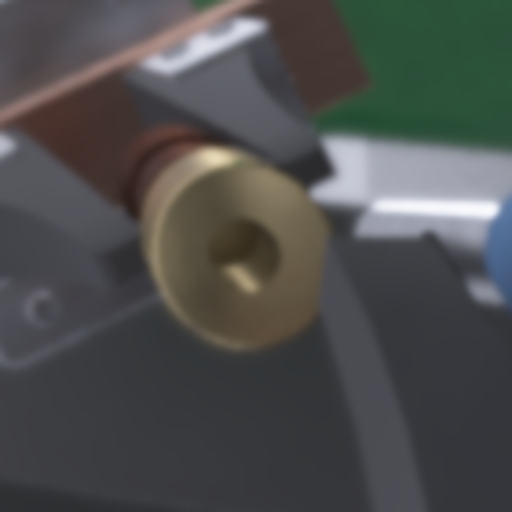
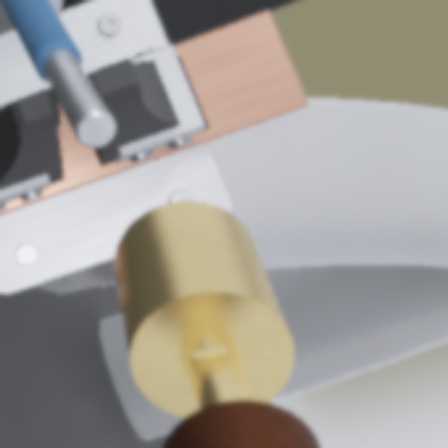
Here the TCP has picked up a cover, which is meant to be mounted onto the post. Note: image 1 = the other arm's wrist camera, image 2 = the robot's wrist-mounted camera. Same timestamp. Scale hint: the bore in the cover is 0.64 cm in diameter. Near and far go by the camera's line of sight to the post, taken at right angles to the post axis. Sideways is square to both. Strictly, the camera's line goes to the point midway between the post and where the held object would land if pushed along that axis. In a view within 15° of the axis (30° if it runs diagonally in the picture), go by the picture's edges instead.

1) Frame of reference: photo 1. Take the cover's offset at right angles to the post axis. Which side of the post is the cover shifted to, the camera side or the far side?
The camera side, 1.9 mm.

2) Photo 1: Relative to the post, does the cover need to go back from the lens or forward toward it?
Back from the lens, 1.9 mm.

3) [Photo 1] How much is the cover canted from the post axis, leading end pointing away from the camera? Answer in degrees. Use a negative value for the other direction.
-8

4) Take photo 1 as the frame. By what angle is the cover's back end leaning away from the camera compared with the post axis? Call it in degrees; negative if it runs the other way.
8

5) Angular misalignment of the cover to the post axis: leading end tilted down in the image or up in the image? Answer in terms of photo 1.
down
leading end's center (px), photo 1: [244, 254]
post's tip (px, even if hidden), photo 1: [394, 244]
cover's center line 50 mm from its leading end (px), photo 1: [197, 206]
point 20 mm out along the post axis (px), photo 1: [312, 238]
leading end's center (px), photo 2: [183, 259]
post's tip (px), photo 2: [95, 130]
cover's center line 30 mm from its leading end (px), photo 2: [226, 412]
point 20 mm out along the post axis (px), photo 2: [131, 196]
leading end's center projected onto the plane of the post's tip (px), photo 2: [112, 135]
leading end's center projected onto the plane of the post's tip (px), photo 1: [367, 269]

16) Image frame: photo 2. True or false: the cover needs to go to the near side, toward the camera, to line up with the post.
True

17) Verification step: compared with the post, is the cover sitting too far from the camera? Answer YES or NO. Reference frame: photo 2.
YES
